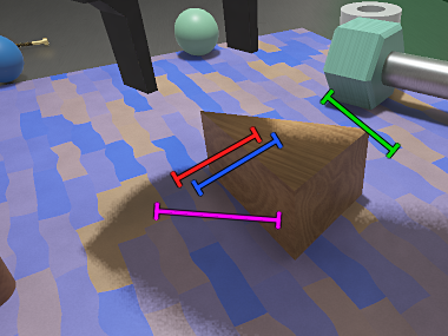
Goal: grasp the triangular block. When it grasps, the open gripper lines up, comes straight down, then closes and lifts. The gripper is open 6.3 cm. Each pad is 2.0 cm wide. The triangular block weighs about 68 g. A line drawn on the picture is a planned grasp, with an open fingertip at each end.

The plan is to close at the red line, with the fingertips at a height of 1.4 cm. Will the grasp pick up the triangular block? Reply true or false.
true
